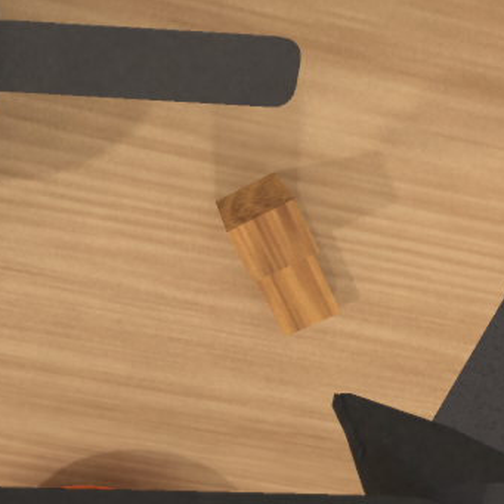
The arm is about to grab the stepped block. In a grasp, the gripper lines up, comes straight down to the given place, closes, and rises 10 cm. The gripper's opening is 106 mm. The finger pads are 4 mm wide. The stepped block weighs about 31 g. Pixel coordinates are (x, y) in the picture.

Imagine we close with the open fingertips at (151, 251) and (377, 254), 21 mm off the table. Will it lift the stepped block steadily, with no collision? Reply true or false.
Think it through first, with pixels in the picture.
Way in: clear.
The fingers overlap it by 19 mm from their tips.
They meet a corner or a slope.
That's too steep for friction to hold.
Answer: false
